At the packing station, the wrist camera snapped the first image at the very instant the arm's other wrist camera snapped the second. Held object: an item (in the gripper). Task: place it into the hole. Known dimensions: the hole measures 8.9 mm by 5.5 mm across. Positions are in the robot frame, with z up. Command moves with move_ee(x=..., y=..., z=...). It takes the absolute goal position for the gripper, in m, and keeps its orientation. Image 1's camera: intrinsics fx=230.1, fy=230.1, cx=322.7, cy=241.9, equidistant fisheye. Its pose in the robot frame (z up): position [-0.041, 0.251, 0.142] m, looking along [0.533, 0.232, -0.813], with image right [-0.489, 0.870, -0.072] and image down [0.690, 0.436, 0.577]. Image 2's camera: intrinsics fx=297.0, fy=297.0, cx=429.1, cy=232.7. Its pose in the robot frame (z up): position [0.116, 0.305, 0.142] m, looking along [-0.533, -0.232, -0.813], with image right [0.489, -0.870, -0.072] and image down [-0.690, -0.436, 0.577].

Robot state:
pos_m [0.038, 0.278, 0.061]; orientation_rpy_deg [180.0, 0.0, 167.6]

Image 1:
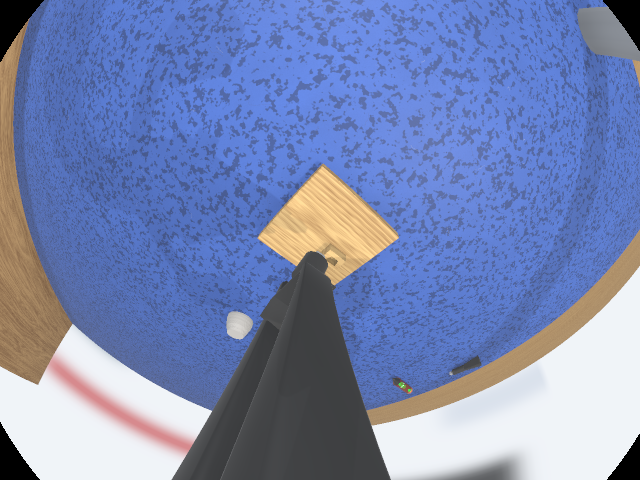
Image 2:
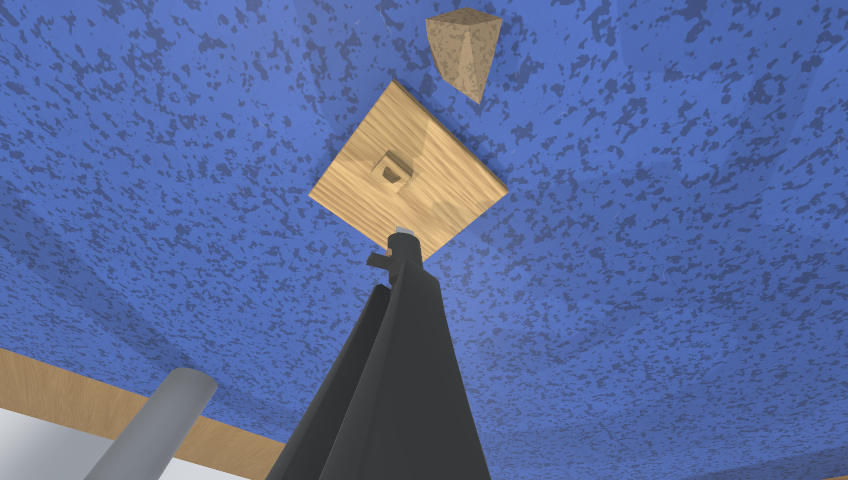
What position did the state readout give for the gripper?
[0.038, 0.278, 0.061]
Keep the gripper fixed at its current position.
move_ee(x=0.038, y=0.278, z=0.061)
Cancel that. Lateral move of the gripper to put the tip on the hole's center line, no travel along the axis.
move_ee(x=0.050, y=0.294, z=0.061)
